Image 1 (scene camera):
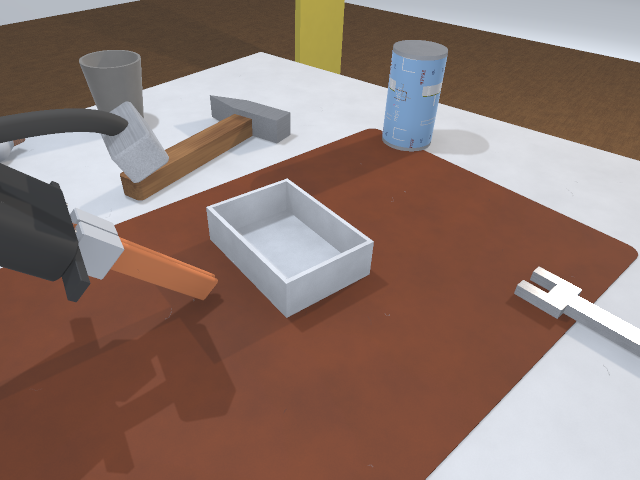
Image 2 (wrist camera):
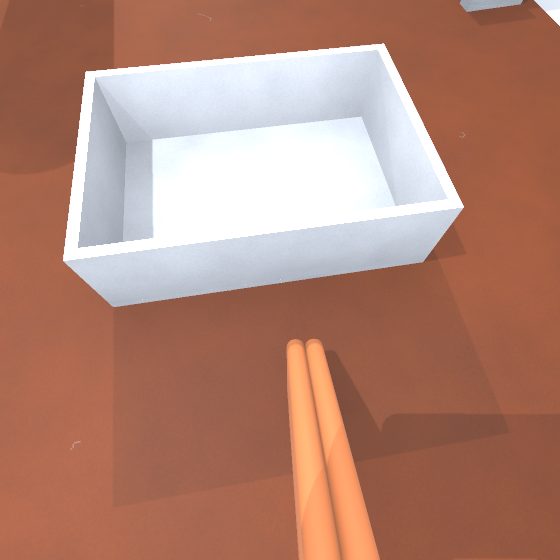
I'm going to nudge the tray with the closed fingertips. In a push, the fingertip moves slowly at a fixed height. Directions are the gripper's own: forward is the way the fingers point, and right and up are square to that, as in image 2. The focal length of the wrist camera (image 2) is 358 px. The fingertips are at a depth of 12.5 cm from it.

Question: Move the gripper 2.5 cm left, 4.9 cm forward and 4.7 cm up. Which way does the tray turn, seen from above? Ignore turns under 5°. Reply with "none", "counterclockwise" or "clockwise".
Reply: clockwise

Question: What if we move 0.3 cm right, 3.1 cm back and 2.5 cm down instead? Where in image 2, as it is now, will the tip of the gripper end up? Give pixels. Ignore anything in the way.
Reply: (323, 498)

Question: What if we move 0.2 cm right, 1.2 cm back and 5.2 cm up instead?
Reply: (316, 223)

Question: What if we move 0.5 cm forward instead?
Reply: (302, 358)

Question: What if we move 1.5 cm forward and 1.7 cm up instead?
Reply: (300, 303)
